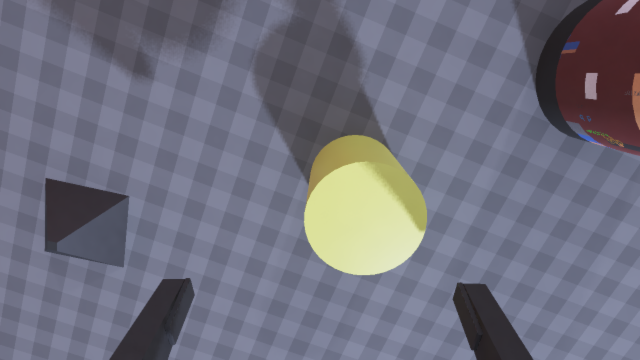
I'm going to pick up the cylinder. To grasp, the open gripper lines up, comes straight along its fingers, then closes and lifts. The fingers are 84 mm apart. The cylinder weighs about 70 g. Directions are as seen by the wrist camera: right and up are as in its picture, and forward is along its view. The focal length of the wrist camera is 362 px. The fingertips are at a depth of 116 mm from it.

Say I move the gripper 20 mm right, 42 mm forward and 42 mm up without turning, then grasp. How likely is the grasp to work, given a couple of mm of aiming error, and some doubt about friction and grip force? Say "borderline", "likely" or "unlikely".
likely
